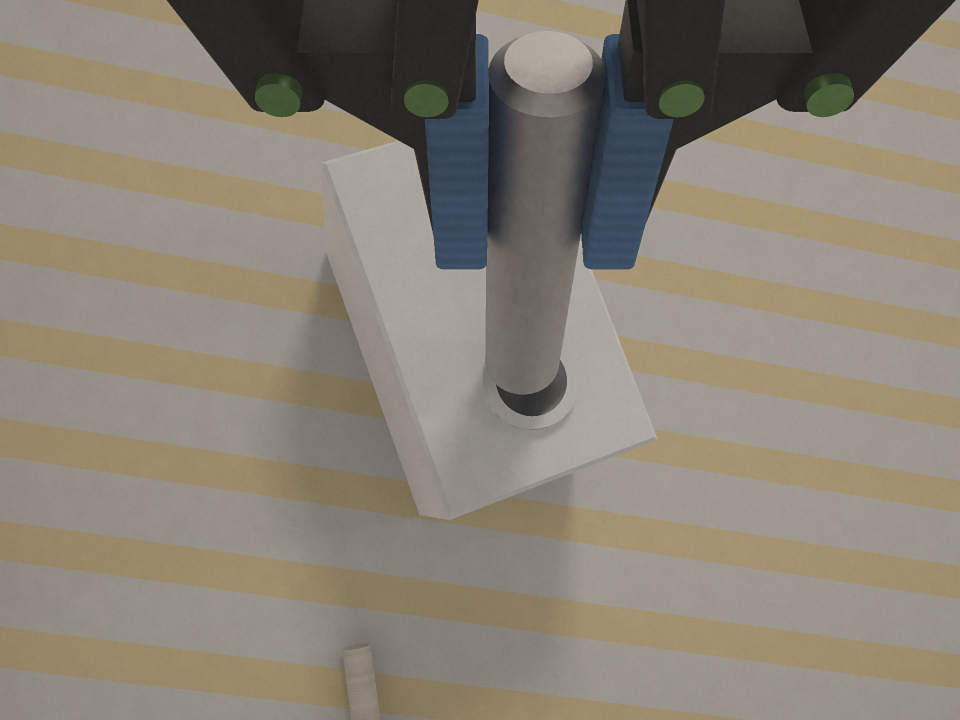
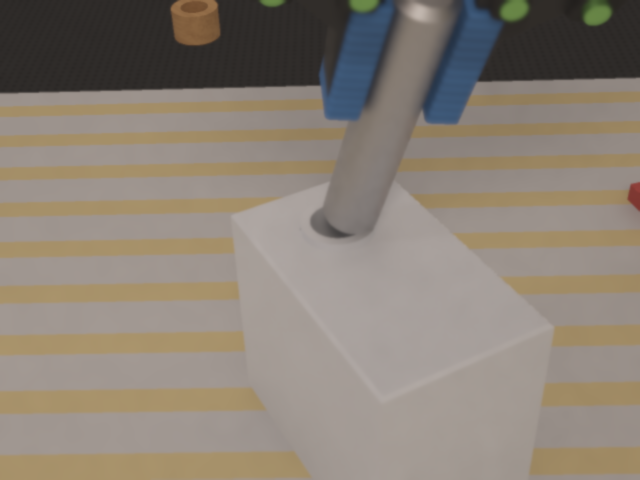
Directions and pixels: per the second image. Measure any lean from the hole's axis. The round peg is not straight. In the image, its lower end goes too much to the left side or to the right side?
left

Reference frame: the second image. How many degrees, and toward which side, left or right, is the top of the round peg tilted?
11 degrees, right

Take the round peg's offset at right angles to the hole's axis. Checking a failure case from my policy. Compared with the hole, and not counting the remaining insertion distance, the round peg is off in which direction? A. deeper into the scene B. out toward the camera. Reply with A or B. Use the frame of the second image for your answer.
B

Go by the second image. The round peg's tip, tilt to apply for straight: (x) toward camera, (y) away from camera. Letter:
x

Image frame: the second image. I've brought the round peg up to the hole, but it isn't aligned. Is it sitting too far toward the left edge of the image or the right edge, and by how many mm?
The right edge, 2.7 mm
